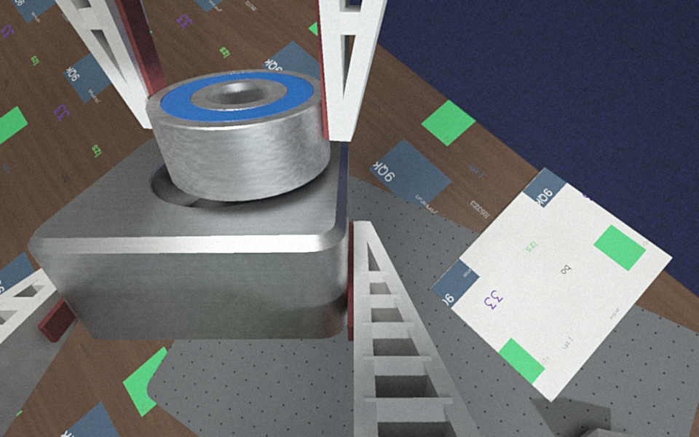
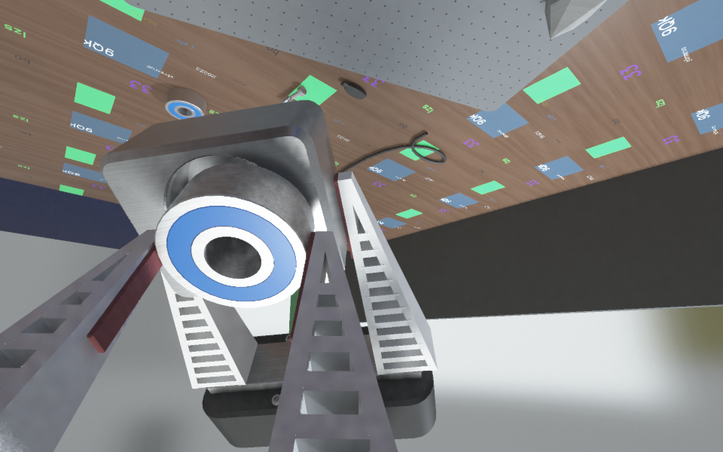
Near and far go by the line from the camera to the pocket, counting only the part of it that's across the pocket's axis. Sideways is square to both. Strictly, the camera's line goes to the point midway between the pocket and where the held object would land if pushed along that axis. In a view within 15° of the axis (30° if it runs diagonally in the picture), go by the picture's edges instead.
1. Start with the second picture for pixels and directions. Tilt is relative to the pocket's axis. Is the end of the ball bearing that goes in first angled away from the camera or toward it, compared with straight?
toward

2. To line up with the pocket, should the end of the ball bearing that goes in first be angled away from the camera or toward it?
away

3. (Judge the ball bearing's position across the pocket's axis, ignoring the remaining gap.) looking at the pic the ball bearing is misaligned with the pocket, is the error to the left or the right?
to the right

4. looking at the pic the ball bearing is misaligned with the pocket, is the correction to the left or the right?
to the left

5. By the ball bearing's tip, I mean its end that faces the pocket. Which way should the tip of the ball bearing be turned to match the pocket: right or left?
Right

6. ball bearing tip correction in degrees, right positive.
2

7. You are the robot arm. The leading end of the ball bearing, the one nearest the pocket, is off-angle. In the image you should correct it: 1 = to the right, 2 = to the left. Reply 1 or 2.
1
